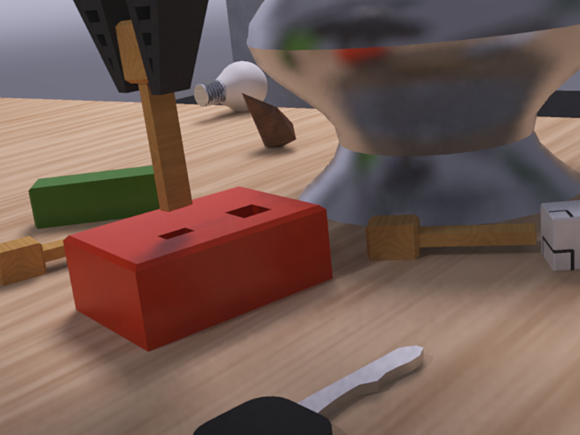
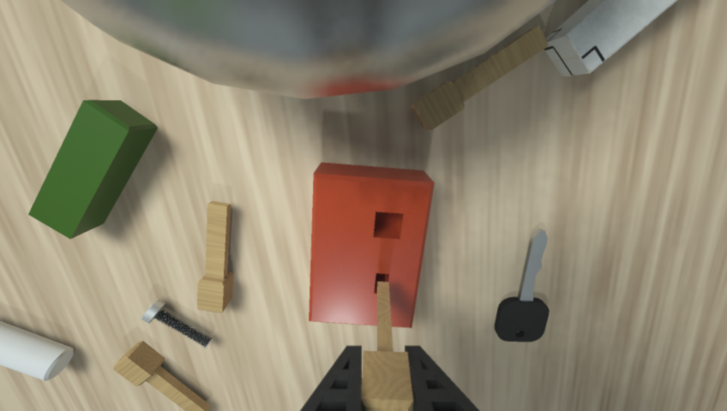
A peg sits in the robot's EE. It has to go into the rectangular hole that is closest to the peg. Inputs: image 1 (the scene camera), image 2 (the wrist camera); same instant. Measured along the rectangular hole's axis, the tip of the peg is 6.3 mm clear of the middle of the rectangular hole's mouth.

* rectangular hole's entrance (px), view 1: [176, 233]
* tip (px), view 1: [176, 207]
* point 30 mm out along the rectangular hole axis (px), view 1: [158, 112]
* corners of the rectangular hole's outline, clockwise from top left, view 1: [156, 236], [185, 227], [195, 230], [166, 239]
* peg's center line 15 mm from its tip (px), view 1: [166, 147]
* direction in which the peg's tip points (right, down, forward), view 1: [0.13, 0.96, 0.25]
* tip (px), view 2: [382, 291]
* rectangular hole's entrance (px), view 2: [381, 283]
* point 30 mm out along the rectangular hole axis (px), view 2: [387, 346]
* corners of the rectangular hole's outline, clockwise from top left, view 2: [375, 273], [389, 274], [386, 294], [373, 293]
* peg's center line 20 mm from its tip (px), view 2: [384, 332]
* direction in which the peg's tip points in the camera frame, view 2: [0.04, -0.31, 0.95]
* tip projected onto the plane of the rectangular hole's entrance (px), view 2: [381, 280]
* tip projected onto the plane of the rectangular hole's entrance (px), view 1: [180, 232]
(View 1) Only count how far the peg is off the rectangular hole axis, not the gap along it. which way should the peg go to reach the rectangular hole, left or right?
left
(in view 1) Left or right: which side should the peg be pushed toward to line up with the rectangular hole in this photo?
left
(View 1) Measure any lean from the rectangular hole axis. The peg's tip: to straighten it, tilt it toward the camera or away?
Away, by 2°.
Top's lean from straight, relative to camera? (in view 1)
2° away from the camera.
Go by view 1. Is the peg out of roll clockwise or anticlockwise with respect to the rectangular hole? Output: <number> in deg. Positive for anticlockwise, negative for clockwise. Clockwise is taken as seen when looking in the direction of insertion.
+5
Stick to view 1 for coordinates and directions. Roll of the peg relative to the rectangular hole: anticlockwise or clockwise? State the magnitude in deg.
5 deg anticlockwise
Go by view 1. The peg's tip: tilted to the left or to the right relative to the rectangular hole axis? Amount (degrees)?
1 deg right
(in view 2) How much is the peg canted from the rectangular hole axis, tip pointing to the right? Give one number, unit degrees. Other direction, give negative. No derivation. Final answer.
+2
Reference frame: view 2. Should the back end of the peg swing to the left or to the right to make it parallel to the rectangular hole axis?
right
